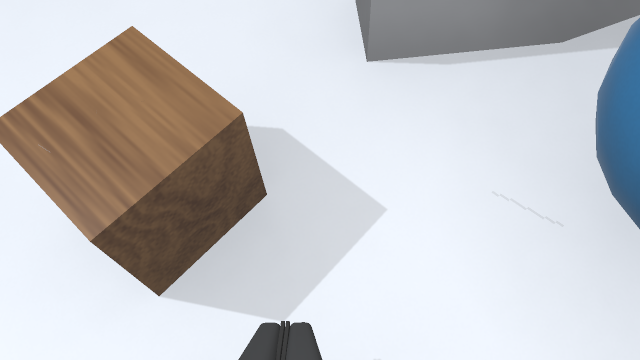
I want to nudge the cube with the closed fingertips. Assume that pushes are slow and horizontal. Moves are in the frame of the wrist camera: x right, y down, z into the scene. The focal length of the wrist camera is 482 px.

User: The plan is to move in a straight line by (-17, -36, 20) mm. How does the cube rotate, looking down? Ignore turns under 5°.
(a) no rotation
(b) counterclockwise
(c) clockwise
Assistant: b
